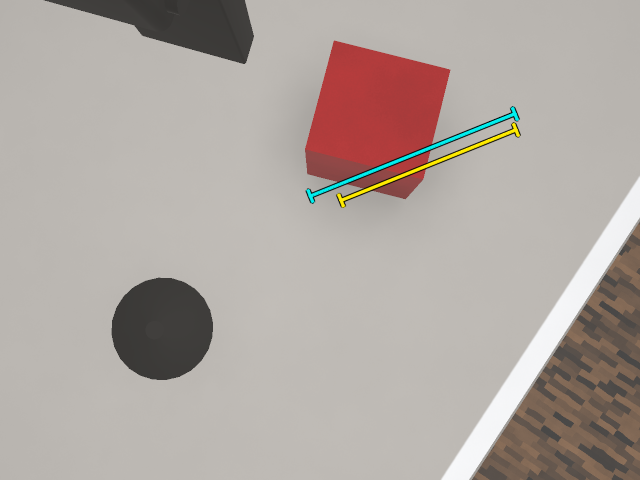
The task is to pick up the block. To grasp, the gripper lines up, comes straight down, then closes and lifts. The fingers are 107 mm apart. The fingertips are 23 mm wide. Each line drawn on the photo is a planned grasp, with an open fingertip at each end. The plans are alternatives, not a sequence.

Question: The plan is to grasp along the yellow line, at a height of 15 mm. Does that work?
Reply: No

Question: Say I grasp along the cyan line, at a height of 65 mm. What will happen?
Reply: The fingers miss it, and close on air.
